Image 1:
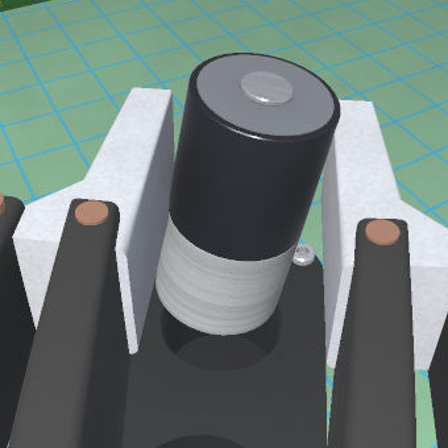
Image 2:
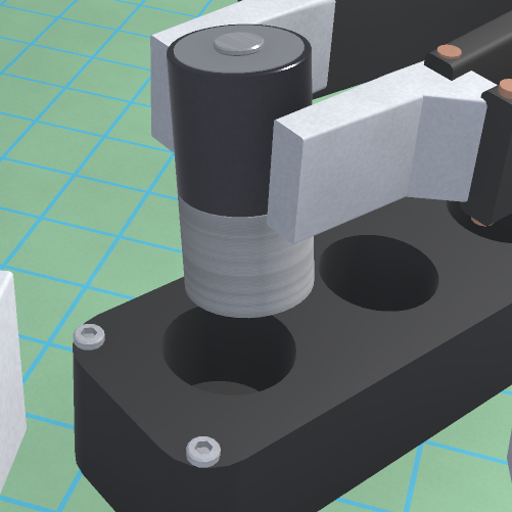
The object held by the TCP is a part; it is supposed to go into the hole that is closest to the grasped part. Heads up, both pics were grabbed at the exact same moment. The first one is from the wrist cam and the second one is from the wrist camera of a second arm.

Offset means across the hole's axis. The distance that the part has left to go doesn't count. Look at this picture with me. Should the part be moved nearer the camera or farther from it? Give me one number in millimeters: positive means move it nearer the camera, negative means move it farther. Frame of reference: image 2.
+1.8 mm

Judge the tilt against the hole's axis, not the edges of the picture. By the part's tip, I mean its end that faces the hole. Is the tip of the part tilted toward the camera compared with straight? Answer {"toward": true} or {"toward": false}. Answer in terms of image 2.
{"toward": true}

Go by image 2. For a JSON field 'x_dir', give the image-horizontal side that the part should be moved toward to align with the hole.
left

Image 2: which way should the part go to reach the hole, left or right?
left

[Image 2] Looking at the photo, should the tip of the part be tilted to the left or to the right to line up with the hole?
To the left.
